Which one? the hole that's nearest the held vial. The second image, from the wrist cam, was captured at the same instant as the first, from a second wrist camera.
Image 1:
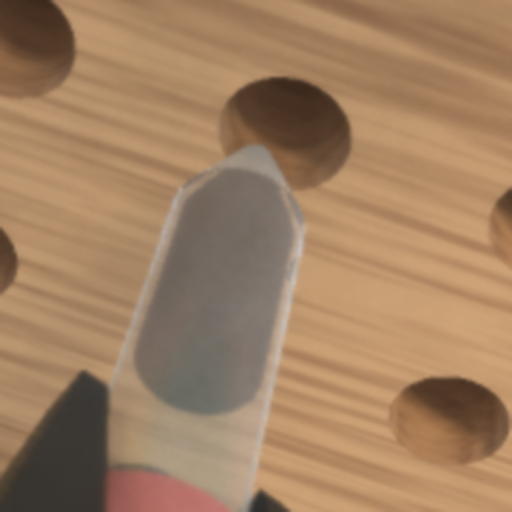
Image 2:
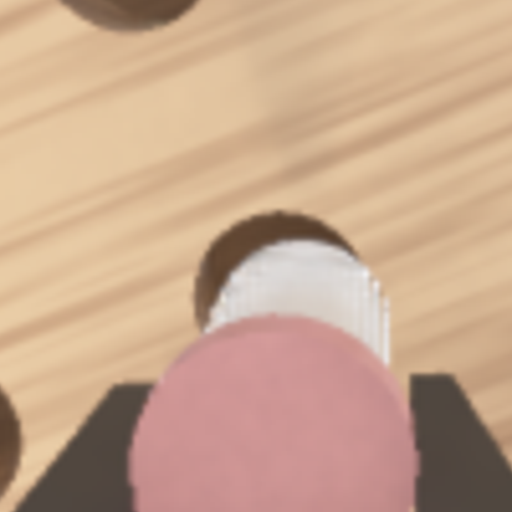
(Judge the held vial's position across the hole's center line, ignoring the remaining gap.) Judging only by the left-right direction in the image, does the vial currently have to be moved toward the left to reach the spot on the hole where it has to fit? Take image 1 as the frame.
No
